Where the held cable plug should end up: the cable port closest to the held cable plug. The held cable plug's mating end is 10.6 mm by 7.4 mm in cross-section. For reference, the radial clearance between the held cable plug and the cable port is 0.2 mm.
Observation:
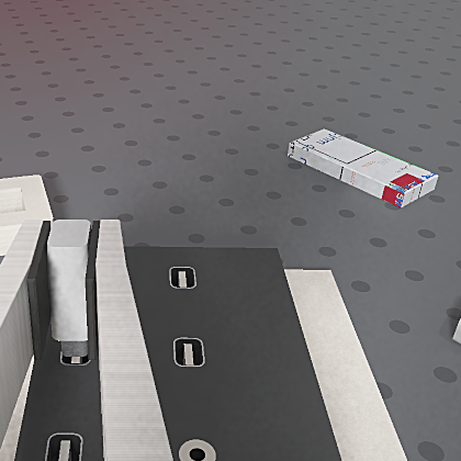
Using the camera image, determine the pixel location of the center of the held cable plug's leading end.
[76, 345]
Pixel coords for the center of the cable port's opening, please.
[76, 350]
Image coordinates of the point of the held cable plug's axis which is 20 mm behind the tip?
[72, 285]
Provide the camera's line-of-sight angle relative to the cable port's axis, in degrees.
47°
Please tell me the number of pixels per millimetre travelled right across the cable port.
3.5
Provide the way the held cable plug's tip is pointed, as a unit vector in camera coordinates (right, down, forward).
[0.00, 0.88, 0.48]
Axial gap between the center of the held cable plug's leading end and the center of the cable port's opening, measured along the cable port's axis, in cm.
0.2 cm
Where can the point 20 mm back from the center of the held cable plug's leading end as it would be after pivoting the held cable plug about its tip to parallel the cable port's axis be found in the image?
[73, 289]
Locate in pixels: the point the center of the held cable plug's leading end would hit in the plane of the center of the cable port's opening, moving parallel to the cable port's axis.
[76, 350]
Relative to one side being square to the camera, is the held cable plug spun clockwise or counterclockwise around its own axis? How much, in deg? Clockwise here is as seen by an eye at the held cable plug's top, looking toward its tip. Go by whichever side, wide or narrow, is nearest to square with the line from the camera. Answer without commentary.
Clockwise, 7°
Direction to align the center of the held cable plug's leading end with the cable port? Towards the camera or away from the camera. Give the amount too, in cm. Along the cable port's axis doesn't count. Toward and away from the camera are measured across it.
0.0 cm
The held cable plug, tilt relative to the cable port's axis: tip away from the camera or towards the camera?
Towards
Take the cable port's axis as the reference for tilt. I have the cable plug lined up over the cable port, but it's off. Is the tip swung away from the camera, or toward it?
Toward the camera.
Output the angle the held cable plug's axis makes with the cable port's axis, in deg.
5°
